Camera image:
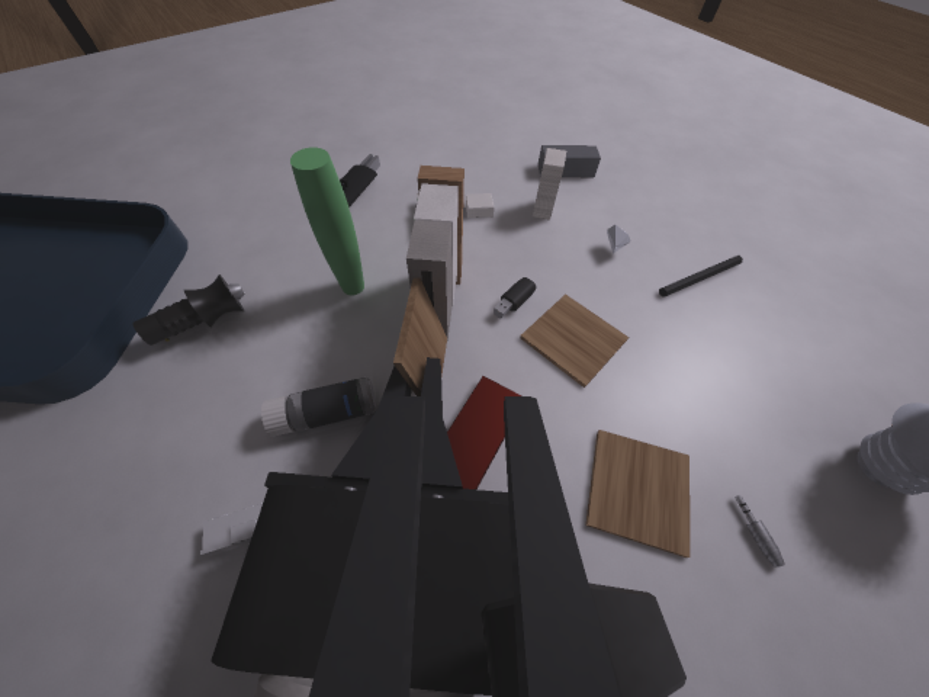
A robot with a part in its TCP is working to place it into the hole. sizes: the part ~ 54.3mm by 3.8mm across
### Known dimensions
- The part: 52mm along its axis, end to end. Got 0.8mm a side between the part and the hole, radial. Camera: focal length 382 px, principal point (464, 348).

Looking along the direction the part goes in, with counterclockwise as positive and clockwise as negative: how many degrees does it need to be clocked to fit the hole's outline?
-15°
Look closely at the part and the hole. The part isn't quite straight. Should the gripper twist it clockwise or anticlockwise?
clockwise
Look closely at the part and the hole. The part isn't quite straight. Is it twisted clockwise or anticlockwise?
anticlockwise
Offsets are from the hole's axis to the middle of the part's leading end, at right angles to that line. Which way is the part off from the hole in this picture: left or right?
right
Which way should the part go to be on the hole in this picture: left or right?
left
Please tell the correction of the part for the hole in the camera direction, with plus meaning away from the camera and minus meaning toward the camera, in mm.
-2.7 mm
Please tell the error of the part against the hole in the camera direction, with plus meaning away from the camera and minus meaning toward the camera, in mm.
+2.7 mm
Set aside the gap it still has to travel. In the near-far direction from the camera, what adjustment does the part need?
Move it nearer the camera.
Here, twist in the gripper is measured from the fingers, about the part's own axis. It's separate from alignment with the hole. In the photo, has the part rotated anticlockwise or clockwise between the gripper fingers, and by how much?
It has rotated 14° anticlockwise between the fingers.
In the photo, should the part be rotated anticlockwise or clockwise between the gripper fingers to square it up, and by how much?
It should be rotated 14° clockwise between the fingers.
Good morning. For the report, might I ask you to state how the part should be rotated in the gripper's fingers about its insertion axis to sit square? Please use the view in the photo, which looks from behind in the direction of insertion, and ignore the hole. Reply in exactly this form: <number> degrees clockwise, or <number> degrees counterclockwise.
14 degrees clockwise
